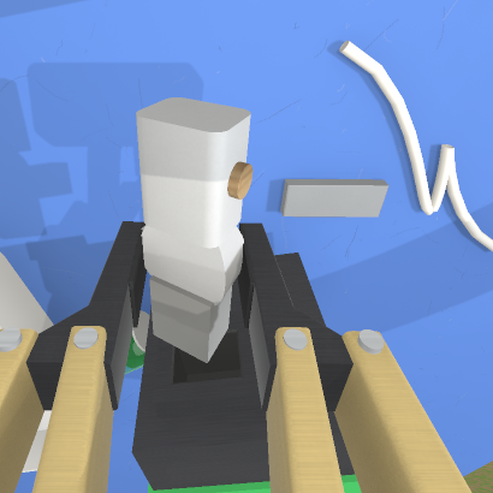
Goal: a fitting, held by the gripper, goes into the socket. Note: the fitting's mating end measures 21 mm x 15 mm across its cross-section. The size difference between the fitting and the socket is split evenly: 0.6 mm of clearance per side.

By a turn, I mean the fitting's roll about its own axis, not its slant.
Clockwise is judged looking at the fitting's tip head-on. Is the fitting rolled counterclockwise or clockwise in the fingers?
Counterclockwise
